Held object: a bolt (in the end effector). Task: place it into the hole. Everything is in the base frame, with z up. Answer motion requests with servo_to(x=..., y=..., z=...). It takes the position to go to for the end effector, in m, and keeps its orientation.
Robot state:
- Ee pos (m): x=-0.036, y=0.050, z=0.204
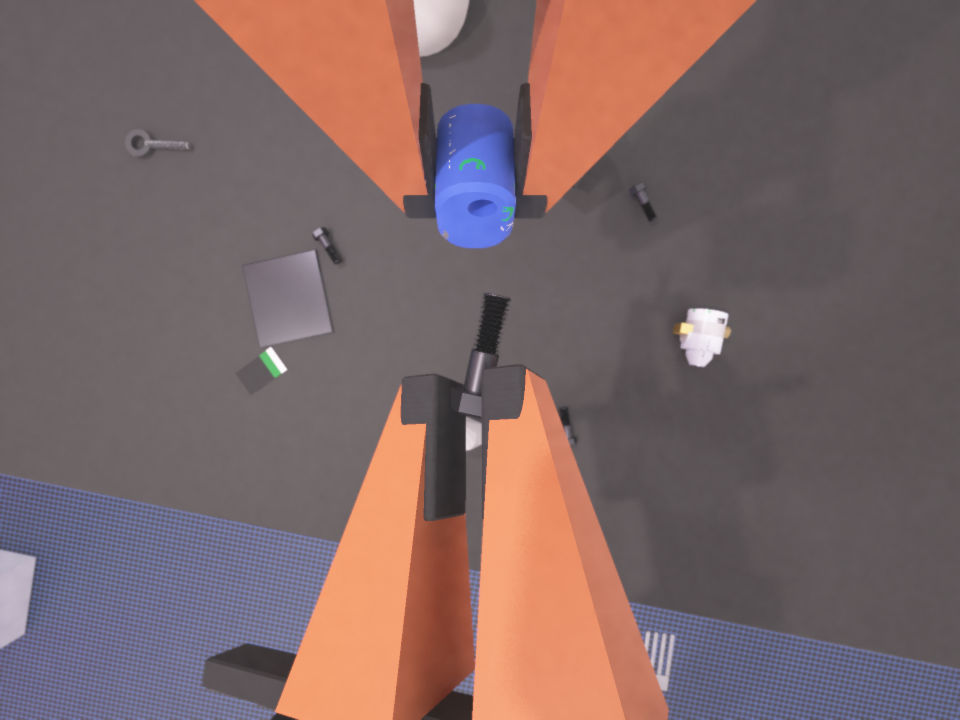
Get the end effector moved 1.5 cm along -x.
servo_to(x=-0.051, y=0.050, z=0.204)
